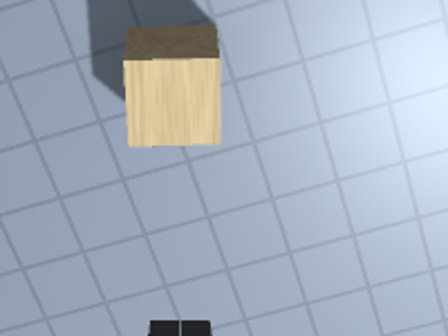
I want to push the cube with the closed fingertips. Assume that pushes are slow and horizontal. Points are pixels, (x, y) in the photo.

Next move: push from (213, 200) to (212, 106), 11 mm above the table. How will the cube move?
It slides, and turns counterclockwise by about 20° (seen from above).
